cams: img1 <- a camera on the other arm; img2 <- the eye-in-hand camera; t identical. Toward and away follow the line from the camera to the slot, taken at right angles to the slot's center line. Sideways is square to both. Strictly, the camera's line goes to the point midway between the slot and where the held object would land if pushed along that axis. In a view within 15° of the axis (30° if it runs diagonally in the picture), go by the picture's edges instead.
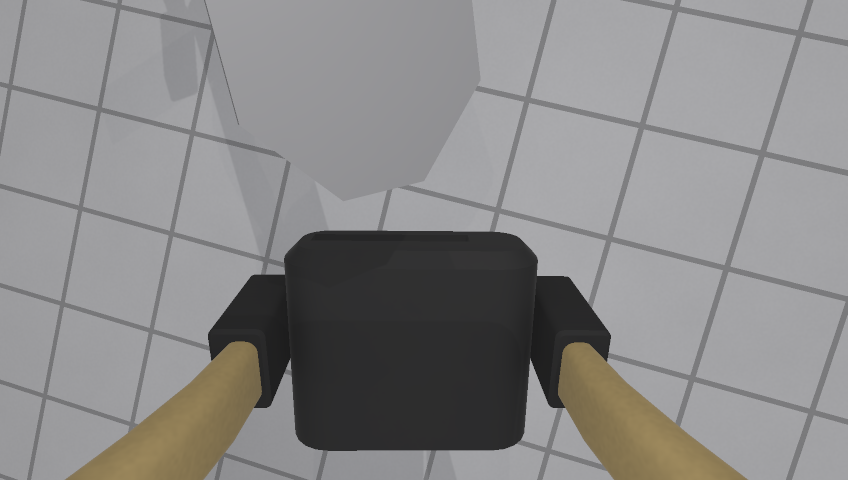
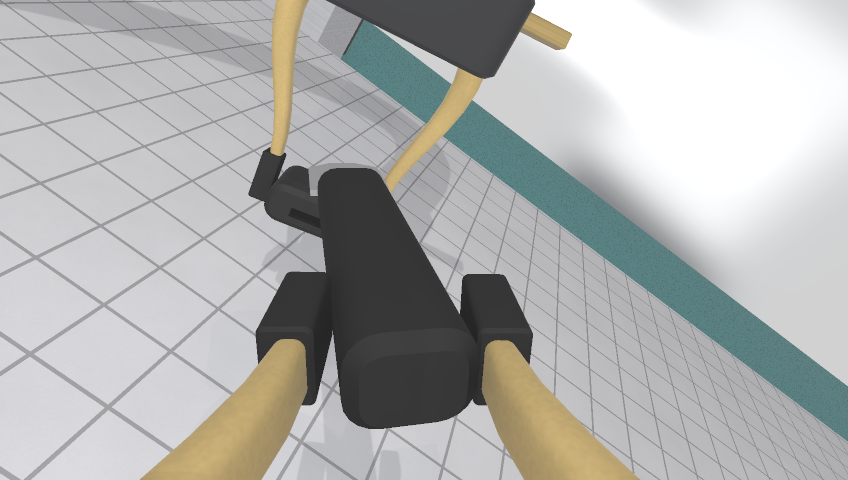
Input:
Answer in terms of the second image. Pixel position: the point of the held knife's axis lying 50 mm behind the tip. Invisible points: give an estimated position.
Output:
[356, 212]
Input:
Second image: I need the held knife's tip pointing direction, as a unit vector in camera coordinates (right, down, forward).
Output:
[-0.22, -0.37, 0.90]
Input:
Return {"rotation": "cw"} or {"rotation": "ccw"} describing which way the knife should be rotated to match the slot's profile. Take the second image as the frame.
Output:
{"rotation": "cw"}
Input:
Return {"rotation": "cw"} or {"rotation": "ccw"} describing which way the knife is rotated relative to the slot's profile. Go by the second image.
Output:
{"rotation": "ccw"}
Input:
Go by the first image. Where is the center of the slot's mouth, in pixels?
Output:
[391, 237]
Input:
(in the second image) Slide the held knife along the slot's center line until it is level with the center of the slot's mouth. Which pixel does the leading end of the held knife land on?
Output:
[344, 156]
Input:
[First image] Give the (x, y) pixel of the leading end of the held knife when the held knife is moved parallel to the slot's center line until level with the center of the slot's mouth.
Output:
[384, 311]
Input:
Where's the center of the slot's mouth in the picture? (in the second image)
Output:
[319, 223]
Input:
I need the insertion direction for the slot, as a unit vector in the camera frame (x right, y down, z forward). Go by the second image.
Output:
[-0.04, -0.38, 0.92]
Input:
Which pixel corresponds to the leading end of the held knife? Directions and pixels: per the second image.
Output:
[341, 164]
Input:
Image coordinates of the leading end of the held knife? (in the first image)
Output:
[383, 190]
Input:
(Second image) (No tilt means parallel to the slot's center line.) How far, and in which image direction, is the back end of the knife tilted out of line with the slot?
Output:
9° to the right
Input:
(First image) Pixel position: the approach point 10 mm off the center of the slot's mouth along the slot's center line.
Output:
[390, 171]
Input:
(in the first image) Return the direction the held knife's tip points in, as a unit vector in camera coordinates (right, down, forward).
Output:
[0.15, 0.93, 0.34]
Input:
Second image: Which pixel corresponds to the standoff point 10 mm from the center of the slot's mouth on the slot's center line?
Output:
[315, 233]
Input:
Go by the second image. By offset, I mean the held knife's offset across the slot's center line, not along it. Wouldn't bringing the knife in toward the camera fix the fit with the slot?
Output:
No
